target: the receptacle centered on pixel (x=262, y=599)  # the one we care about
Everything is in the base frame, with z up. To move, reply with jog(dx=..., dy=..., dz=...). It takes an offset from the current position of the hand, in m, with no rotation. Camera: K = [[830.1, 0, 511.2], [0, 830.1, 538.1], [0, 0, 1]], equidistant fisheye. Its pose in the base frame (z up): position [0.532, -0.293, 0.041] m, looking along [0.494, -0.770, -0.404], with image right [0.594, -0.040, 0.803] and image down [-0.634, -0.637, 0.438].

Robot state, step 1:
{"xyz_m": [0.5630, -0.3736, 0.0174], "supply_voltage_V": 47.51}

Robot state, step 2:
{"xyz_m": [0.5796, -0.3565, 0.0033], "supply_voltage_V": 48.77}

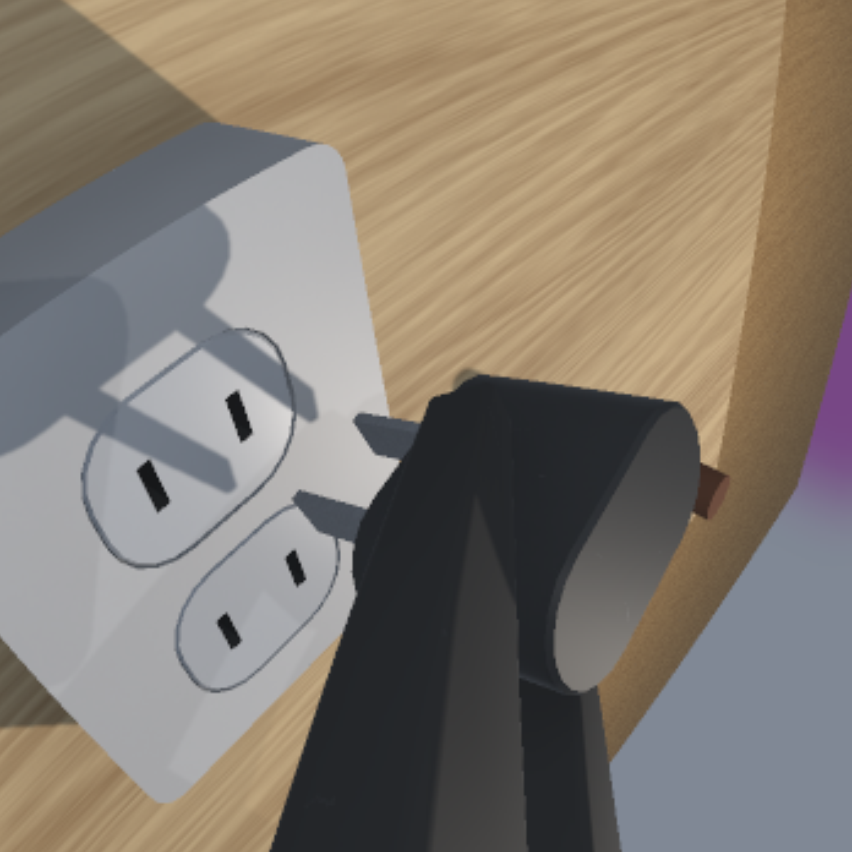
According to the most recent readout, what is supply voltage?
48.77 V
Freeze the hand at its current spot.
jog(dx=0.0000, dy=0.0000, dz=0.0000)
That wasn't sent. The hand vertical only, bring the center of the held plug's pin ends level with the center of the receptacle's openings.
jog(dx=0.0000, dy=0.0000, dz=-0.0048)
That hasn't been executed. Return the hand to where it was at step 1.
jog(dx=-0.0166, dy=-0.0171, dz=0.0141)
